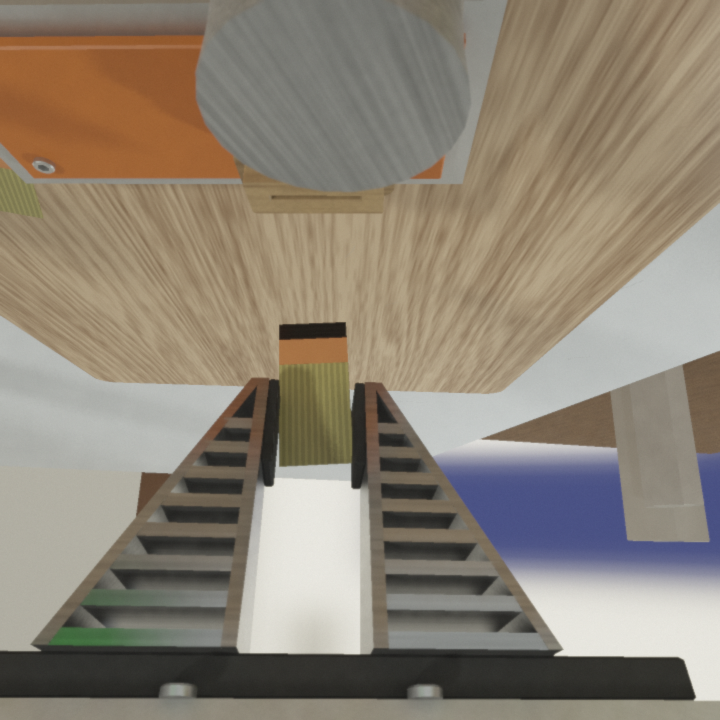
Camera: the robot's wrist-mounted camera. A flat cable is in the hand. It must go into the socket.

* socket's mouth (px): (315, 198)
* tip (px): (312, 323)
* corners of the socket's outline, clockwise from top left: (270, 196), (360, 196), (360, 200), (271, 200)
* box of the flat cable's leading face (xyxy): [279, 321, 345, 325]
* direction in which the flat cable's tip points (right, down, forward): [-0.06, -0.90, 0.43]
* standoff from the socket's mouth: 11 mm
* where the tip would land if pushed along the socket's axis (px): (314, 280)
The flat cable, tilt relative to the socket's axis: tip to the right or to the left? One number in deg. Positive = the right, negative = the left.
-4
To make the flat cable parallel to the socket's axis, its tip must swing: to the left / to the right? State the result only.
right
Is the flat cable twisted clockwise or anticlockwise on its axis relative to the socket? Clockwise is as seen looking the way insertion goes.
clockwise
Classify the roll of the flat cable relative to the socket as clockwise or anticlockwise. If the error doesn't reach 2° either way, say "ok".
clockwise
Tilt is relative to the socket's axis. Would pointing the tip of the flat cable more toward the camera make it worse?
No
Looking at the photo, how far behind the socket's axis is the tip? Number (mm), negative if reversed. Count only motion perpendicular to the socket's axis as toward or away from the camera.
+33
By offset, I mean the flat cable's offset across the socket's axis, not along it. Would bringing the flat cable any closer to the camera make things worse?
No
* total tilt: 9°
